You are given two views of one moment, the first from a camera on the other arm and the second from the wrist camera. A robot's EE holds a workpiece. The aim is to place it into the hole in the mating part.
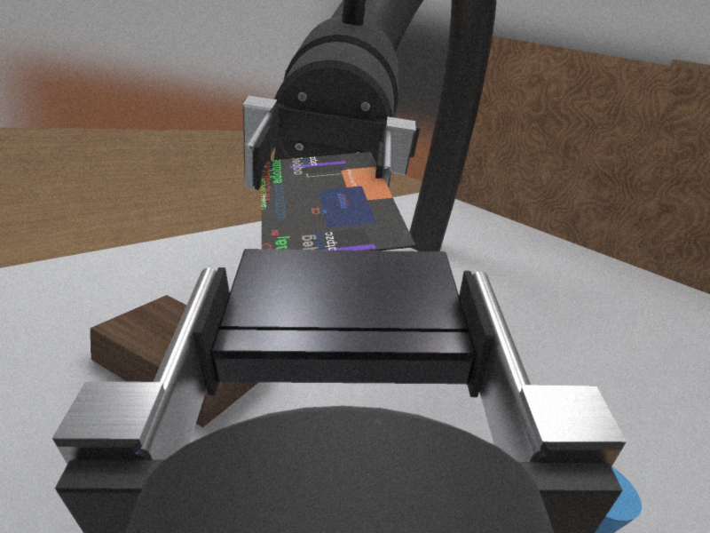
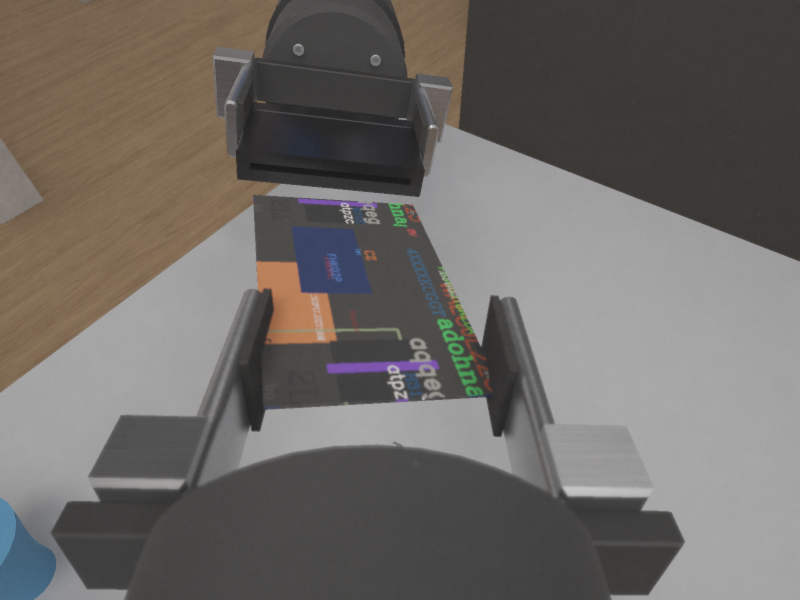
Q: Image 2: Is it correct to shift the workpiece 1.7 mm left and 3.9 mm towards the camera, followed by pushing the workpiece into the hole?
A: Not yet. Tilt the workpiece's tail end 9° left, pivoting on its leading end. Turn it 3° counterclockwise, as seen from its tail end. Then make that move, and push it straight in.
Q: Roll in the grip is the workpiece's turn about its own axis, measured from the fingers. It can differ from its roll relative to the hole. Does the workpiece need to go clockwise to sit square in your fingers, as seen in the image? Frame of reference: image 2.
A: No
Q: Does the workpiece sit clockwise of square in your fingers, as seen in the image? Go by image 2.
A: Yes
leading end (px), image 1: (339, 254)
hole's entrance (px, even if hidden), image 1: (345, 264)
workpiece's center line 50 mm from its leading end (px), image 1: (324, 189)
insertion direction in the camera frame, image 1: [0.01, 0.58, -0.81]
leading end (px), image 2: (336, 200)
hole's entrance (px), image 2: (332, 174)
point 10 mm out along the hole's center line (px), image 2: (331, 188)
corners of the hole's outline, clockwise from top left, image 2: (249, 162), (411, 179), (409, 185), (249, 169)
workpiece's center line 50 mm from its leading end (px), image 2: (362, 295)
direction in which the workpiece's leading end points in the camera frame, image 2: [-0.23, -0.64, 0.73]
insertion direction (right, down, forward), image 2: [-0.08, -0.64, 0.76]
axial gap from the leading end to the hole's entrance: 11.2 mm
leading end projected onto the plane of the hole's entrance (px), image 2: (336, 184)
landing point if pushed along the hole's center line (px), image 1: (339, 274)
